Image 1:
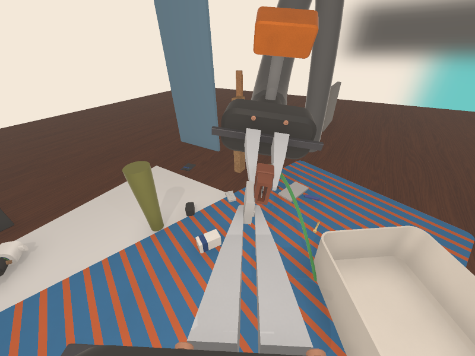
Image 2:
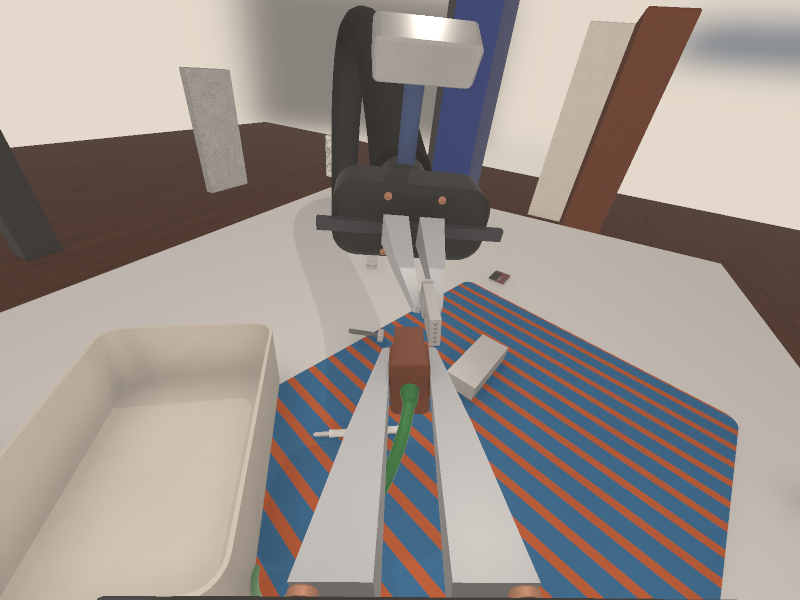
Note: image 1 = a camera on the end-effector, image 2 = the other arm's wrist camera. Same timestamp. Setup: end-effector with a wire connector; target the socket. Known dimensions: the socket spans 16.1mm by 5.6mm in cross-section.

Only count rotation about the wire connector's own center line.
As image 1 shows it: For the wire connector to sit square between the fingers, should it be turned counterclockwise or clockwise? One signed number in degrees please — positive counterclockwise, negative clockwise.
+7.7
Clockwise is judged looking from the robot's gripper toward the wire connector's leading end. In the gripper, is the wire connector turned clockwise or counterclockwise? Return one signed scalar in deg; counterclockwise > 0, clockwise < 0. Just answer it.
-7.7
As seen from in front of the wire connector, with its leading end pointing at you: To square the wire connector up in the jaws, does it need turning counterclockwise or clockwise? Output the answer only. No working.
clockwise
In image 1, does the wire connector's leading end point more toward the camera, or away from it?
away
